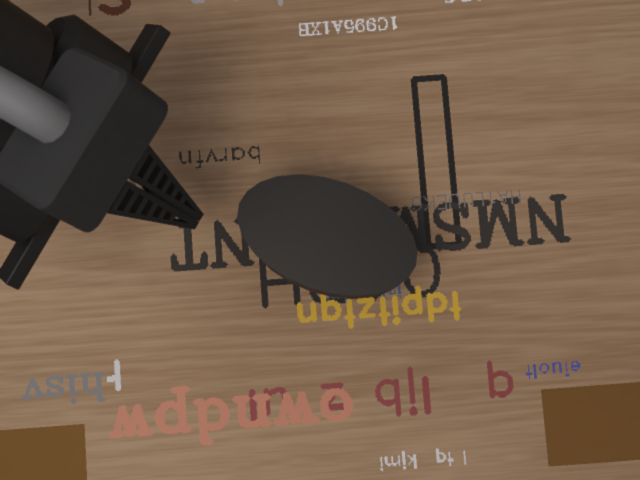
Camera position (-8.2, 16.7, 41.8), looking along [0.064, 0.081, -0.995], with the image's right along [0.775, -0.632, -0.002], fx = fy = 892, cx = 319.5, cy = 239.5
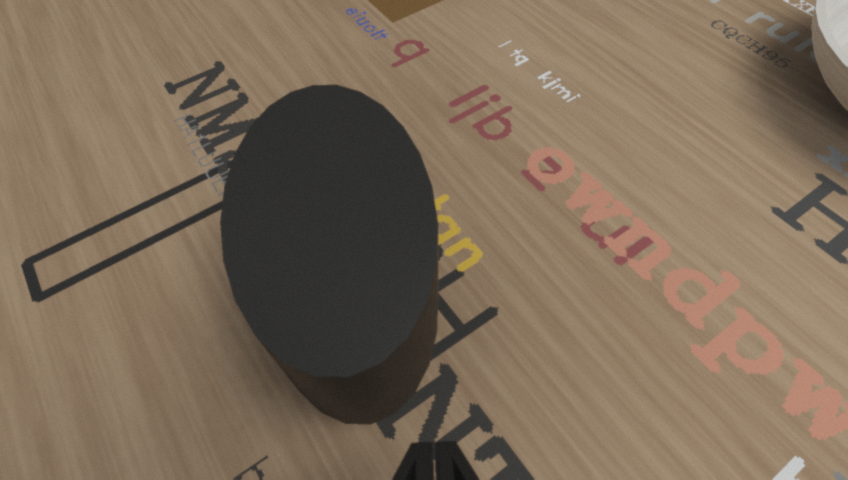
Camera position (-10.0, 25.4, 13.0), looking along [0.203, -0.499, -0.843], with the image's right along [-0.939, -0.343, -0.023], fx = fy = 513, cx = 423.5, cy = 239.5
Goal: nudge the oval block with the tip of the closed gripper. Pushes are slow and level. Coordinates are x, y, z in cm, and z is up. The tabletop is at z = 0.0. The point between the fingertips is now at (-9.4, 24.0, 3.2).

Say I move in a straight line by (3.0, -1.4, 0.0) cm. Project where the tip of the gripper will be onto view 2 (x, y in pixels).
(319, 338)

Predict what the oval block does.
It slides, and turns clockwise by about 10° (seen from above).
